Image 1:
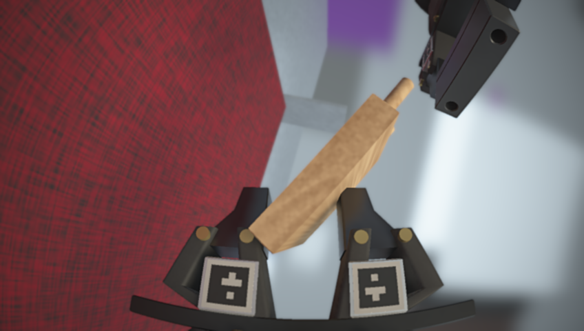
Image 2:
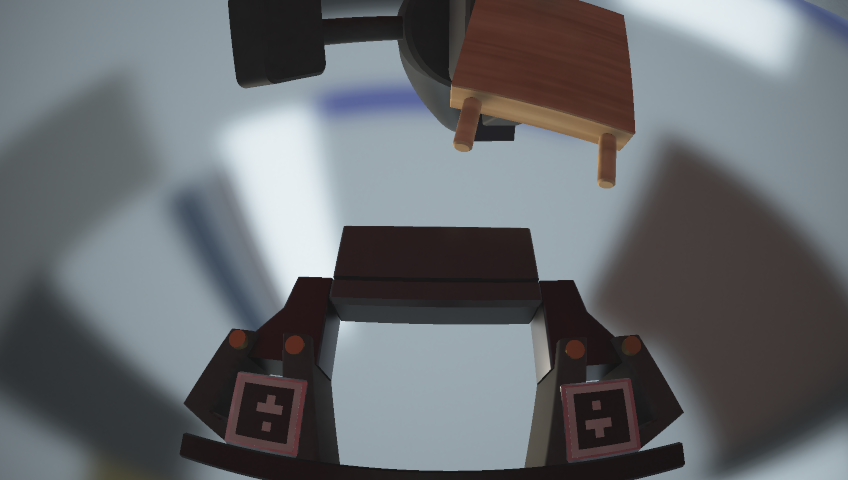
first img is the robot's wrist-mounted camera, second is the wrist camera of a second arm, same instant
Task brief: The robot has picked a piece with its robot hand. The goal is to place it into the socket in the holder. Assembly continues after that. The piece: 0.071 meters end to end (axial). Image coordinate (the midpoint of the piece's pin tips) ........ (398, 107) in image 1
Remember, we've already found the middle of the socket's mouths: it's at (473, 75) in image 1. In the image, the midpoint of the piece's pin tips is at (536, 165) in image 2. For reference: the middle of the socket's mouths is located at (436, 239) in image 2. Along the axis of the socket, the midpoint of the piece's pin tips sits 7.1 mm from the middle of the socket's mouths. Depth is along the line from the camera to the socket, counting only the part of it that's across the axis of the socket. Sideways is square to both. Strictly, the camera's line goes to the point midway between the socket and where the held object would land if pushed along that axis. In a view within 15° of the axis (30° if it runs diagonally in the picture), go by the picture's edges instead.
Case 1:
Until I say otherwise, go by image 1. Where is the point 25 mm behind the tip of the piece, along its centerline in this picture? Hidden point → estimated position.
(362, 150)

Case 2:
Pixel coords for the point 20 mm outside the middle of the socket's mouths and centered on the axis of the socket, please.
(476, 115)

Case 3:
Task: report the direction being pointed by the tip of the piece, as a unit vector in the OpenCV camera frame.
[0.68, -0.73, 0.05]

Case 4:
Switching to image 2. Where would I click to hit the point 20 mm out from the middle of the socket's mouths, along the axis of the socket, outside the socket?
(437, 189)

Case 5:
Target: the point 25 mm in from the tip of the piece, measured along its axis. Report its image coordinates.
(545, 93)

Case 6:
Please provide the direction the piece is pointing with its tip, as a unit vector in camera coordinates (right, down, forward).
[-0.25, 0.94, -0.25]

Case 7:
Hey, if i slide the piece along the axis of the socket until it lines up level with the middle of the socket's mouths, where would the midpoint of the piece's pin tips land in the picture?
(541, 184)

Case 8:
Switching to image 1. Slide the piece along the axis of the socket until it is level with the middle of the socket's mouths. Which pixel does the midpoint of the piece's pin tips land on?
(401, 95)

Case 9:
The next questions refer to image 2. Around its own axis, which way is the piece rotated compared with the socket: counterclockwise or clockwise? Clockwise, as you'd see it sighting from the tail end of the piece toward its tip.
Counterclockwise

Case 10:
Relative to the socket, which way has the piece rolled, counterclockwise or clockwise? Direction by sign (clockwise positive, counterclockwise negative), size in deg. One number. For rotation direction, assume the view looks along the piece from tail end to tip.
-3

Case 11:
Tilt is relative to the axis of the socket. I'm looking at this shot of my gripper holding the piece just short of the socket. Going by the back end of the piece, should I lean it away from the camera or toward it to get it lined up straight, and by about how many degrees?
Away from the camera, 20°

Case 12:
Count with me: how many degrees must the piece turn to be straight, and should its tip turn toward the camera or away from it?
20 degrees, toward the camera.

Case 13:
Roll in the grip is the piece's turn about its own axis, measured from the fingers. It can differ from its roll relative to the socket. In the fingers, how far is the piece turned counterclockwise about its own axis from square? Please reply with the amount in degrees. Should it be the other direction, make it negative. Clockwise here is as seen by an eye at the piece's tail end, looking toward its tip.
12

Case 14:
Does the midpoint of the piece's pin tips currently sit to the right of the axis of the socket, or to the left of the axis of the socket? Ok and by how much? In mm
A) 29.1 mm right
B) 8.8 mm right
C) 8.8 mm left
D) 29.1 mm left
A

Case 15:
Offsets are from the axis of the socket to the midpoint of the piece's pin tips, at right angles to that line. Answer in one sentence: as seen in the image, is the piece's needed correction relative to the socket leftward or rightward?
Its needed correction is leftward.

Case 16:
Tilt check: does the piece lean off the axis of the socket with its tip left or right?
Left

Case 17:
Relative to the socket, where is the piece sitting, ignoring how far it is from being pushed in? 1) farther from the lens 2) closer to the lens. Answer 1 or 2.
2
